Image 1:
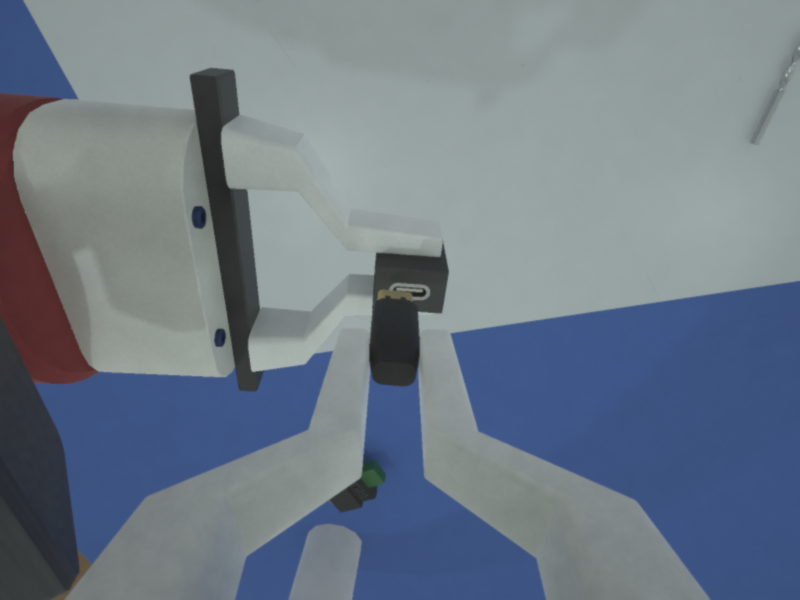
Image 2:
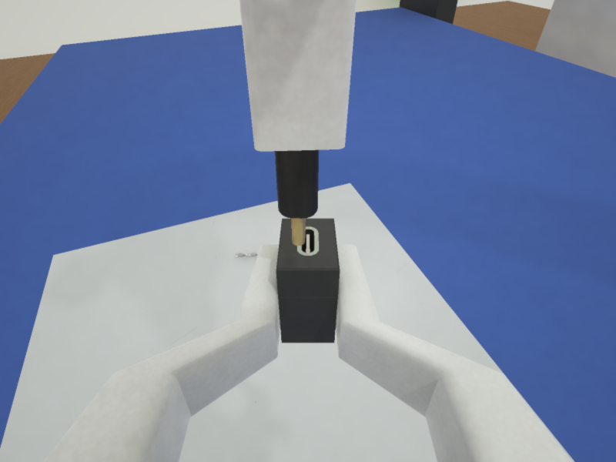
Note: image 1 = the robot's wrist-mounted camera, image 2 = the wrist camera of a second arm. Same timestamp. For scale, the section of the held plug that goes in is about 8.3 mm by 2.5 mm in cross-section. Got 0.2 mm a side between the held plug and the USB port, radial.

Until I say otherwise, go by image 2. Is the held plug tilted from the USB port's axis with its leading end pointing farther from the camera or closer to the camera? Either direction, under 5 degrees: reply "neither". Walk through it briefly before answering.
If it were straight, the held plug would be seen about 53° from end-on
It's seen about 53° from end-on
Its rear end leans 53 - 53 = 0°
So: neither

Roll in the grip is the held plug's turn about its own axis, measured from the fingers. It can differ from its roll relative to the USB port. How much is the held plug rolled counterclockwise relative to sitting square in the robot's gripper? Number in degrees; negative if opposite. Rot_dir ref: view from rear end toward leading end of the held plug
-6

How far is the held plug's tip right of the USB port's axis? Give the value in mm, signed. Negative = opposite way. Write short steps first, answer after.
Leading end at (299, 233), USB port at (307, 240)
Gap along the axis ≈ 4.7 mm
Pushed straight in, it lands at (299, 251)
Its miss has a component of 8.5 px left
Scale that way ≈ 4.65 px/mm
Offset = 8.5 / 4.65 = 1.8 mm
So: -1.8

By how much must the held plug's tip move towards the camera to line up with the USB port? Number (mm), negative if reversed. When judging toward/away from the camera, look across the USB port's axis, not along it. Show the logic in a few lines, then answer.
Image 2: leading end at (299, 233), USB port at (307, 240)
Image 1: leading end at (395, 294), USB port at (409, 291)
Let g be the gap along the axis, d the offset away from image 2's camera, and s the offset to the right in image 2
s ≈ -1.8 mm
In image 2 it looks 1.4 mm out along the axis: 0.79 g + 0.61 d + 0.01 s = 1.4
In image 1 it looks -3.5 mm across the axis (right is positive): 0.99 d - 0.12 s = -3.5
Solving: g = 4.7 mm, d = -3.8 mm
So: -3.8
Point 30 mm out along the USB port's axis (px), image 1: (412, 372)
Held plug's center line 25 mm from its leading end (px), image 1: (394, 363)
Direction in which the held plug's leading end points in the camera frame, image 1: [0.00, -0.55, 0.84]
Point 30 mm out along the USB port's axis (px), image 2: (307, 98)
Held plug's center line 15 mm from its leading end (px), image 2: (297, 165)
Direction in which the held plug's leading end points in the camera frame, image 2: [0.00, 0.81, 0.59]
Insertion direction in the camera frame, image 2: [0.00, 0.81, 0.59]
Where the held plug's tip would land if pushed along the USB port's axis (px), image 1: (395, 284)

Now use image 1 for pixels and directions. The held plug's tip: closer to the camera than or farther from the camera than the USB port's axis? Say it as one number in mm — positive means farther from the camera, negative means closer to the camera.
-2.2

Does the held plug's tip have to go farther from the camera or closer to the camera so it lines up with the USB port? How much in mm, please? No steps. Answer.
Farther, 2.2 mm
